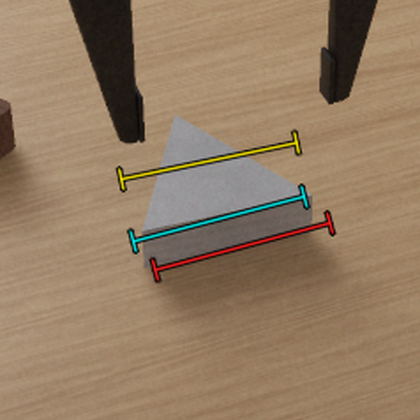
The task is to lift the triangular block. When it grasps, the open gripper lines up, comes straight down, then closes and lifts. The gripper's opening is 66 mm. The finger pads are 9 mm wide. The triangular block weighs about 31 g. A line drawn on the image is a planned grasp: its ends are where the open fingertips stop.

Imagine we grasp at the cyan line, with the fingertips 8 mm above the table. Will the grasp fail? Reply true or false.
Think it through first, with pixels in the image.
Open fingertips: [133, 241] and [304, 196]
Way in: clear.
The fingers overlap it by 9 mm from their tips.
Width at the pads: 58 mm
Once gripped, the pads press on it about 25° from head-on.
Weight: about 31 g
Center of mass: [209, 196], 13 mm horizontally from the middle of where it's gripped
The pads can hold that.
Answer: false
